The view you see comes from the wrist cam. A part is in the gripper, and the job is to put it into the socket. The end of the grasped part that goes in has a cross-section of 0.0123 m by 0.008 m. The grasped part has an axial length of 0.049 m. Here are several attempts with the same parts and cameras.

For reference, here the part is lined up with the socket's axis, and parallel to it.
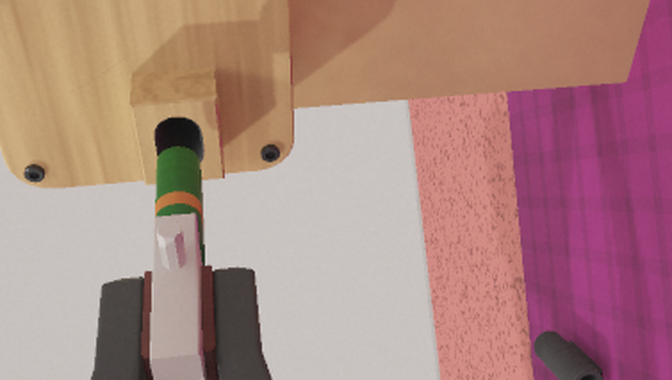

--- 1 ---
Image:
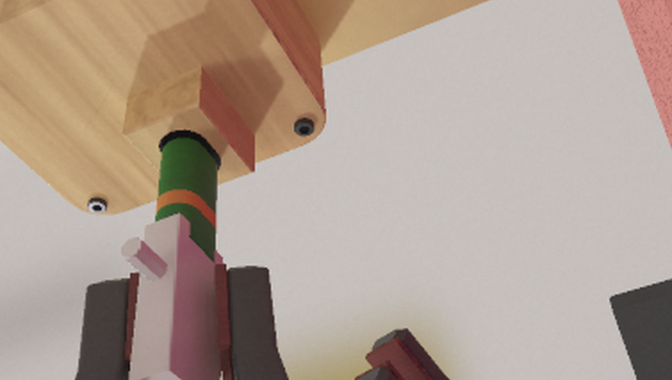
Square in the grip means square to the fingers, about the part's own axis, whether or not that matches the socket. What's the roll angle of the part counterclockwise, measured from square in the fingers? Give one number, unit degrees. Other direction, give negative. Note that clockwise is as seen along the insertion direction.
26

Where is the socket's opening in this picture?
[190, 154]

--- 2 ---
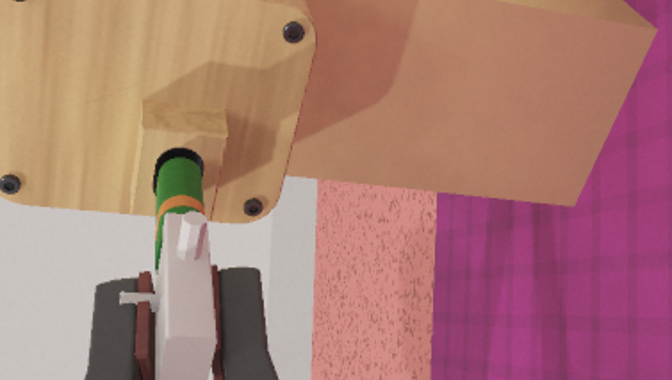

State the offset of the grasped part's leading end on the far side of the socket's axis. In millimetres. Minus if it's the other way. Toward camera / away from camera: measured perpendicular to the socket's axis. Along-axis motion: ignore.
-0.1

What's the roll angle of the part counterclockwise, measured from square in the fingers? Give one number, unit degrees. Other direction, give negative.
-15

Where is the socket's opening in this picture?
[178, 176]

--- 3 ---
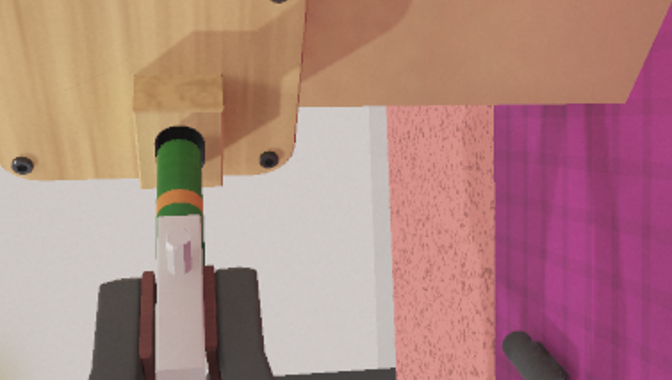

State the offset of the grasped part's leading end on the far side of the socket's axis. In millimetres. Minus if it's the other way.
0.1

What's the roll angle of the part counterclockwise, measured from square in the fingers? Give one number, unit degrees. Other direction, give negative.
-5

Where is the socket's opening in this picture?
[180, 152]

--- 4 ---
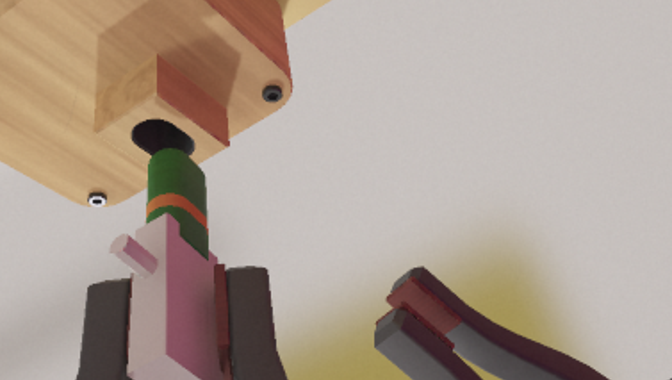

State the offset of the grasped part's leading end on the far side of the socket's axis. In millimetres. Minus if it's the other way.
0.6

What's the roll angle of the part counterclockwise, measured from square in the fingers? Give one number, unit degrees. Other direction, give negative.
31

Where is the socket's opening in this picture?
[163, 141]

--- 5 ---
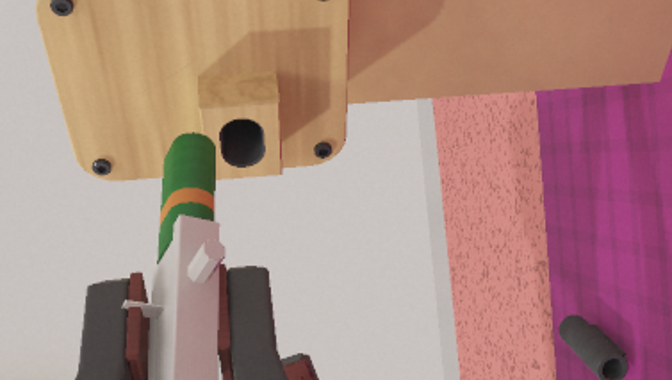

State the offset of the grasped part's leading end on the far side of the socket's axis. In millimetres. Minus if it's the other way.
-11.0

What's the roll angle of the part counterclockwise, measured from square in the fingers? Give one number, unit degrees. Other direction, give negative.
-25

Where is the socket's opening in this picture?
[242, 143]

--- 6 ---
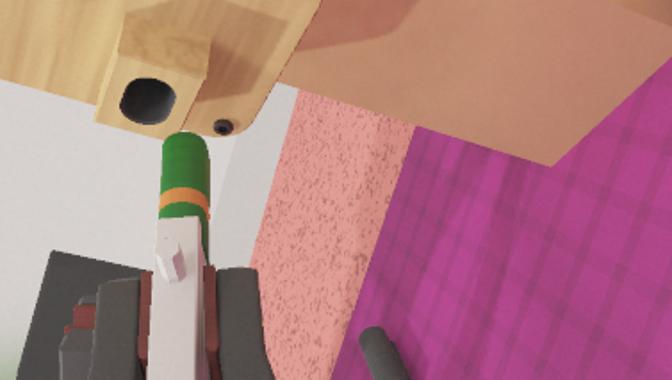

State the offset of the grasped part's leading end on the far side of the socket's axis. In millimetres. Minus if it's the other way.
2.6

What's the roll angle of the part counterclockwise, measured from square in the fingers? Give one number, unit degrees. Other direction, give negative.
3

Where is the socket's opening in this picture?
[147, 102]
